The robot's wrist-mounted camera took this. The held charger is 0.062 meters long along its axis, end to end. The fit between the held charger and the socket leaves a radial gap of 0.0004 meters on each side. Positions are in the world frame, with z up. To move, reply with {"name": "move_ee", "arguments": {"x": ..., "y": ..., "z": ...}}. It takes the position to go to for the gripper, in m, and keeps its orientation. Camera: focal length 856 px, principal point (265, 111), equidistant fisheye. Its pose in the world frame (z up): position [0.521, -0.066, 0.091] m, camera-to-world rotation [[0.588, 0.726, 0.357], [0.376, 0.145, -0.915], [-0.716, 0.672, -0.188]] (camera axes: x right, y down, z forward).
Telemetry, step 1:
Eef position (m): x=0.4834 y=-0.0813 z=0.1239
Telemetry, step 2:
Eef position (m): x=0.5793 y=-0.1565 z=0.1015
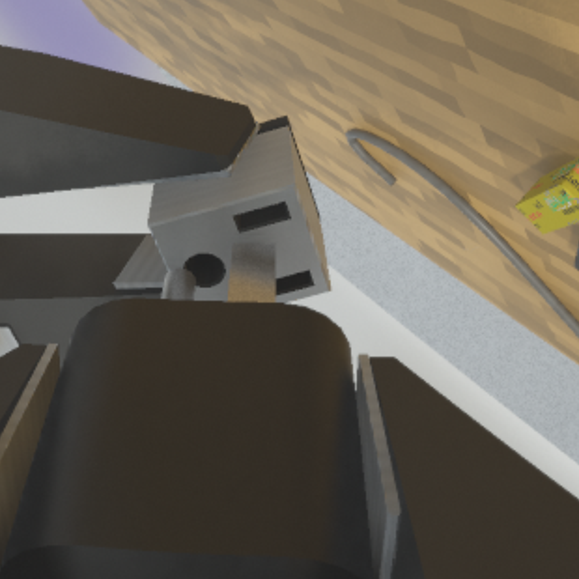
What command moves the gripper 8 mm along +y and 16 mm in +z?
{"name": "move_ee", "arguments": {"x": 0.5793, "y": -0.1485, "z": 0.1175}}
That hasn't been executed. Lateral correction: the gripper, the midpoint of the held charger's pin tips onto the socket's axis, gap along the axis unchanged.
{"name": "move_ee", "arguments": {"x": 0.5787, "y": -0.1545, "z": 0.0973}}
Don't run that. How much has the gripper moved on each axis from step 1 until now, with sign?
x=0.0959 y=-0.0752 z=-0.0224
